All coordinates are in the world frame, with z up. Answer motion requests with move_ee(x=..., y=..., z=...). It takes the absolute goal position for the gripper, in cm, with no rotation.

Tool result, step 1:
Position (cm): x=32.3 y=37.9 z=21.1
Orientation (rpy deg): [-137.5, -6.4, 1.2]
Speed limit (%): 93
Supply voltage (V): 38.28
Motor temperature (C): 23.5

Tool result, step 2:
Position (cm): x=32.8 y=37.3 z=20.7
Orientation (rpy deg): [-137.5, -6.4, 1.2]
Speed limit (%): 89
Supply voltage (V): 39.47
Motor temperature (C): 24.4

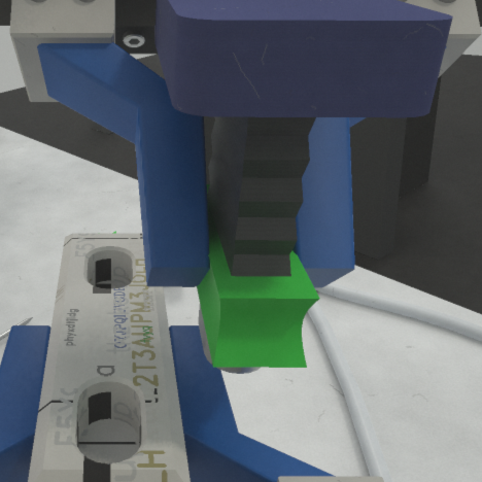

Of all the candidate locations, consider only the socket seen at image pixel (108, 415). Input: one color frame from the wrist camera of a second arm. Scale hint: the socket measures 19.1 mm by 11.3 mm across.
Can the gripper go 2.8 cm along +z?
move_ee(x=32.8, y=37.3, z=23.5)
